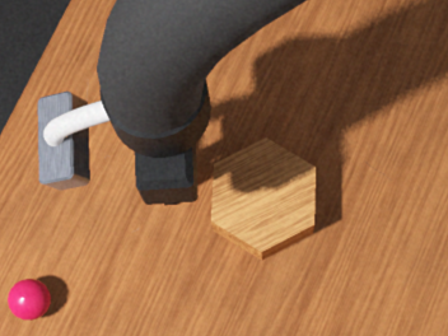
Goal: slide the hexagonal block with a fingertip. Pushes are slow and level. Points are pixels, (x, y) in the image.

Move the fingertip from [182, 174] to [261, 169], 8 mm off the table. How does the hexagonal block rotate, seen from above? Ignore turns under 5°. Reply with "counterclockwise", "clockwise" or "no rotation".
clockwise
